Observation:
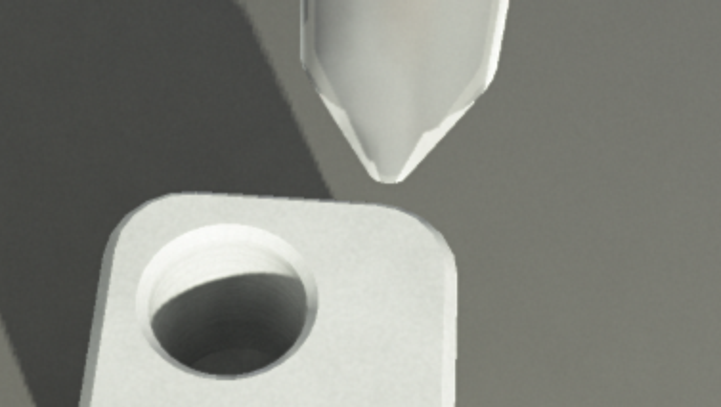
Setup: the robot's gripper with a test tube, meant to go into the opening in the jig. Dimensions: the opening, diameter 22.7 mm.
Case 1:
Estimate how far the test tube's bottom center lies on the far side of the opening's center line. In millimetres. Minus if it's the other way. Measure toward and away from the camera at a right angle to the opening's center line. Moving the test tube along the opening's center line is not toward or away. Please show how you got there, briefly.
Bottom at [388, 165], opening at [227, 299]
Gap along the axis ≈ 26.9 mm
Pushed straight in, it lands at [376, 284]
Its miss has a component of 16.6 px away from the camera
Scale that way ≈ 6.01 px/mm
Offset = 16.6 / 6.01 = 2.8 mm
So: 2.8
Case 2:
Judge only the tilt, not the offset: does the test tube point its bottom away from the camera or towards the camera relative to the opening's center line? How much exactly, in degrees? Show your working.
If it were straight, the test tube would be seen about 38° from end-on
It's seen about 40° from end-on
Its top leans 40 - 38 = 2° away from the camera, so its bottom points towards the camera
So: 2° towards
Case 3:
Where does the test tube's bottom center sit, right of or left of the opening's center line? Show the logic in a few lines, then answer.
Bottom at [388, 165], opening at [227, 299]
Gap along the axis ≈ 26.9 mm
Pushed straight in, it lands at [376, 284]
Its miss has a component of 149.4 px right
Scale that way ≈ 7.06 px/mm
Offset = 149.4 / 7.06 = 21.2 mm
So: right
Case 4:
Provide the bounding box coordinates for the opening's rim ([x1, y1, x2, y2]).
[146, 233, 307, 370]
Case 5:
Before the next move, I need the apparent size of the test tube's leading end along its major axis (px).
44
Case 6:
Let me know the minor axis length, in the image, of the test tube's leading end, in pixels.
34
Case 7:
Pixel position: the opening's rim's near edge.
[225, 370]
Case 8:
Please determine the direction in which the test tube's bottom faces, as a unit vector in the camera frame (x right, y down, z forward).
[-0.02, 0.46, 0.89]
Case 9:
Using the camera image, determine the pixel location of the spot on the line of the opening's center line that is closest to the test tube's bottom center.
[216, 182]
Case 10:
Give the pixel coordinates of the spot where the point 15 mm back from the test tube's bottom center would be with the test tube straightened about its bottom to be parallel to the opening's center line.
[396, 83]
